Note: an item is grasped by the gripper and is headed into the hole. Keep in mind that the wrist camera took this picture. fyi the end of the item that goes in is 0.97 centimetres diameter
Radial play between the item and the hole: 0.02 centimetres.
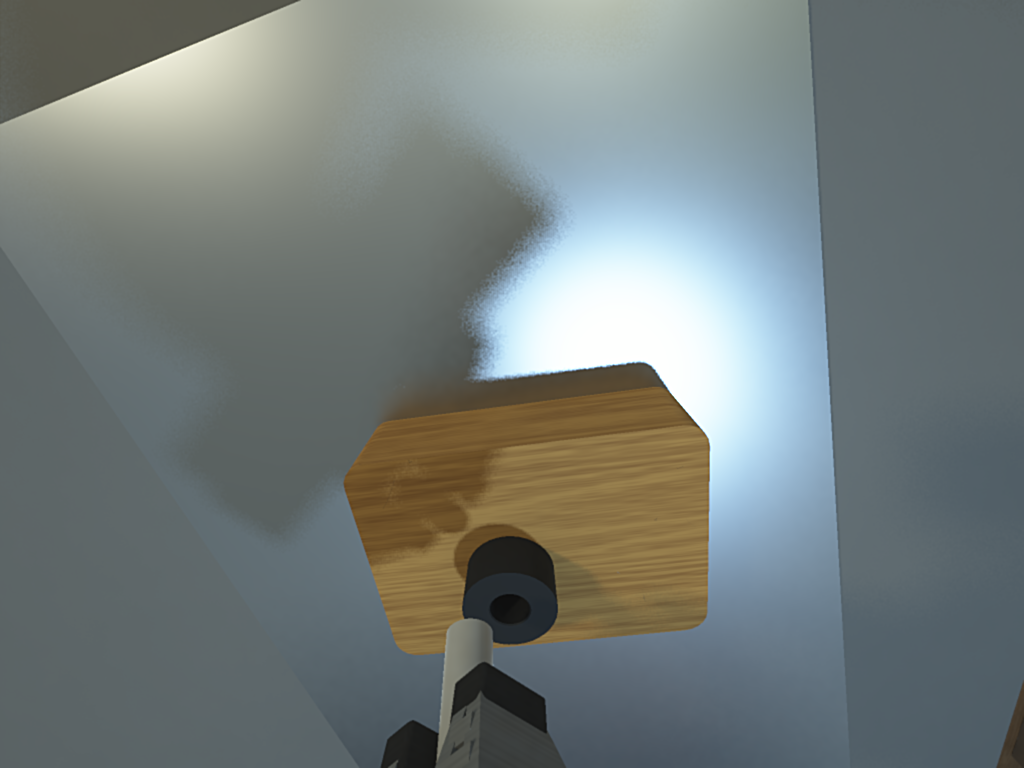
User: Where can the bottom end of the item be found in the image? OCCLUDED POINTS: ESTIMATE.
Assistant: (469, 633)

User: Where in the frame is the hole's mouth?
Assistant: (509, 610)

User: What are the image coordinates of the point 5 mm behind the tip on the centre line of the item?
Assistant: (469, 657)

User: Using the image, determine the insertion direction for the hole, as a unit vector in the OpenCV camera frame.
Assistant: [0.01, -0.36, 0.93]

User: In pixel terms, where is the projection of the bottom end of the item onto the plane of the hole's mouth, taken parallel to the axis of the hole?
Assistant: (475, 581)

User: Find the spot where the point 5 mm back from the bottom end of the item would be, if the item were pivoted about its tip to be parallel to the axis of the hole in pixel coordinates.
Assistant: (467, 655)

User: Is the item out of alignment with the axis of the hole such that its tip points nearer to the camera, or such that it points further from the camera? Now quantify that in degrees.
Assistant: Nearer, 5 degrees

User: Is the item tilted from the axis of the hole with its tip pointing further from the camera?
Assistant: No

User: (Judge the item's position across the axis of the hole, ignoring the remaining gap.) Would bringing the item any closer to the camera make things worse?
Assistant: Yes

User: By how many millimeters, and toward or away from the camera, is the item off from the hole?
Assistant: 9 mm toward the camera.

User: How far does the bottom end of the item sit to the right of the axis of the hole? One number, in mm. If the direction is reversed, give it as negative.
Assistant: -9

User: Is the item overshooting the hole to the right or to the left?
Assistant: left
